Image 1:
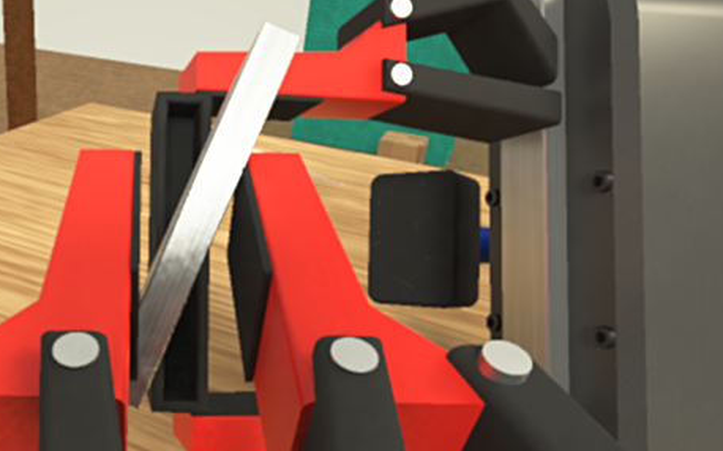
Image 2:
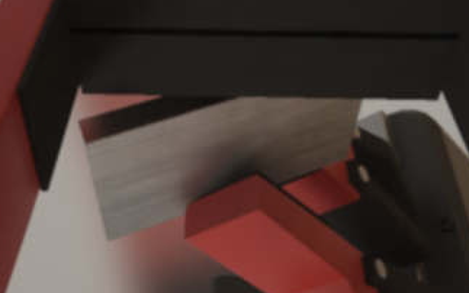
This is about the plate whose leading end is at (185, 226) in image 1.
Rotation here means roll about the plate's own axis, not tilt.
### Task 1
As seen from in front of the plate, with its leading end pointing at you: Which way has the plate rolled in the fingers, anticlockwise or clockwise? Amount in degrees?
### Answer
anticlockwise, 23 deg
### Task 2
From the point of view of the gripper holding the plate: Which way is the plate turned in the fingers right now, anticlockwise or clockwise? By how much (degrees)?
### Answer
clockwise, 23 deg
